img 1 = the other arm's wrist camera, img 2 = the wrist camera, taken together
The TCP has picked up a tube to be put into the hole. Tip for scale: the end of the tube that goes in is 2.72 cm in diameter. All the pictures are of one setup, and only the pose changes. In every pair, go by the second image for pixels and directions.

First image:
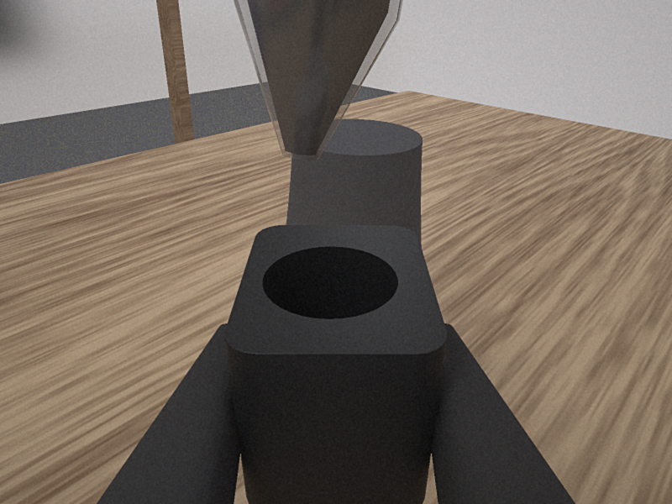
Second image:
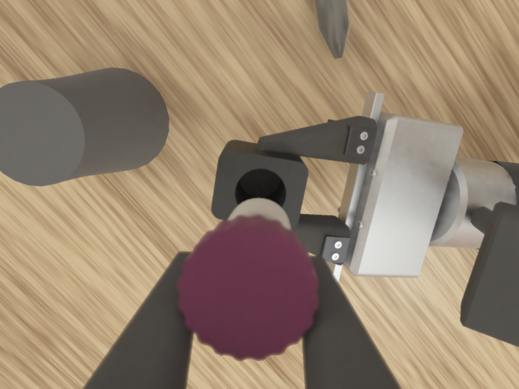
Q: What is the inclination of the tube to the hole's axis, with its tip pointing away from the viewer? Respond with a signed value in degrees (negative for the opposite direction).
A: 8
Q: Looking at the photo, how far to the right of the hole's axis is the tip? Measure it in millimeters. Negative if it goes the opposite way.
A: -0.4
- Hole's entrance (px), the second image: (260, 193)

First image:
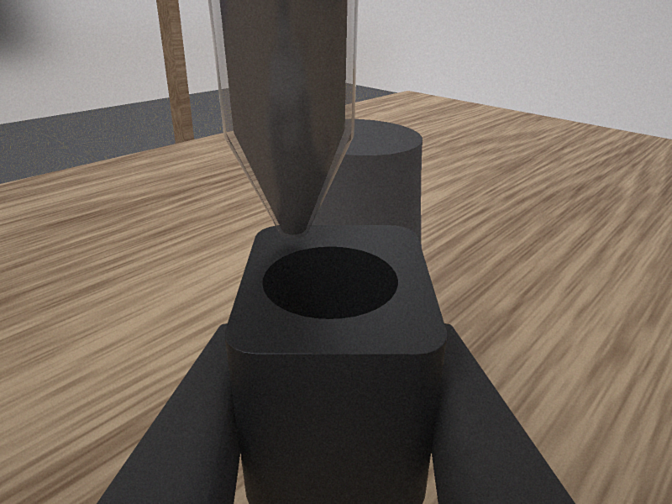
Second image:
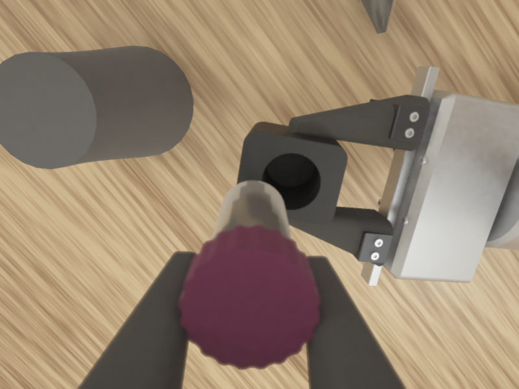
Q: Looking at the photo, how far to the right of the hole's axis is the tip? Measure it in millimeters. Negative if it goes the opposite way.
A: -17.0
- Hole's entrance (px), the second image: (291, 182)
